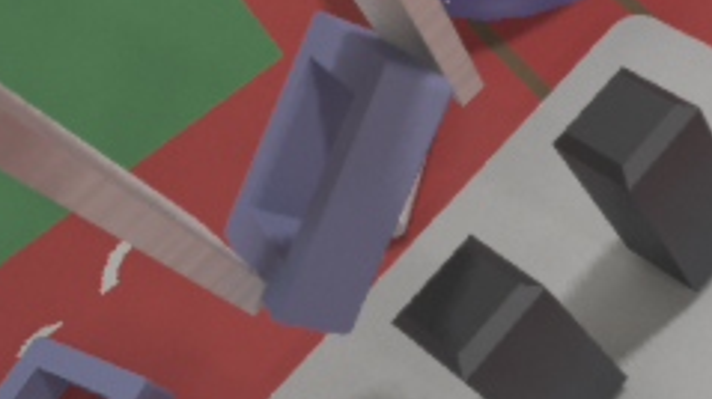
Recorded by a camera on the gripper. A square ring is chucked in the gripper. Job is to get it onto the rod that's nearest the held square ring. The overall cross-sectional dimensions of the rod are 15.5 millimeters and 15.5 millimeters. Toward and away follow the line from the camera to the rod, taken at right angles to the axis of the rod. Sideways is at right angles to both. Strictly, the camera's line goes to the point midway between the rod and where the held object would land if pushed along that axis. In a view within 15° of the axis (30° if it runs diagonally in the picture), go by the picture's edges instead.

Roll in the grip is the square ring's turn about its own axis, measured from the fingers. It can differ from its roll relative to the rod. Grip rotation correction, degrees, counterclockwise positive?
+5°

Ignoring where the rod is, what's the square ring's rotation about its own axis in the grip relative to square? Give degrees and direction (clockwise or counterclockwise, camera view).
5° clockwise

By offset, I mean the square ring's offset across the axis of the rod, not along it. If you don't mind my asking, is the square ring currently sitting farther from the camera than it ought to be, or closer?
farther

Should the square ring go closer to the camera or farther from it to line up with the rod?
Closer

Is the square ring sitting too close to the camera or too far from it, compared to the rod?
Too far

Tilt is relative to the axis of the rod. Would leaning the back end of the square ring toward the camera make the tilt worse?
No

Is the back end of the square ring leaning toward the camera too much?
No

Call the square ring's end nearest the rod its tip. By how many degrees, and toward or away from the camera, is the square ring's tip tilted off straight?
21 degrees, toward the camera.

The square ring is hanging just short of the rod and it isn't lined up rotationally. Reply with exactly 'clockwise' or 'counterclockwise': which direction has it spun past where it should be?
clockwise

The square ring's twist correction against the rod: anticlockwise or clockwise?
The twist correction is anticlockwise.

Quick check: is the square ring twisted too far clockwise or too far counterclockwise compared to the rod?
clockwise

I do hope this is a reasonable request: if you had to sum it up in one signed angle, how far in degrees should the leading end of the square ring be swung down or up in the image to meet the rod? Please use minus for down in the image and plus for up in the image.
-27°

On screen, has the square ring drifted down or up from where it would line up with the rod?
Up

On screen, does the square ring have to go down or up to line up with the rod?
Down

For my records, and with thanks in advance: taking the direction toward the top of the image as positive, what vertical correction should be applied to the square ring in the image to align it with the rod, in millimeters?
-2.7 mm
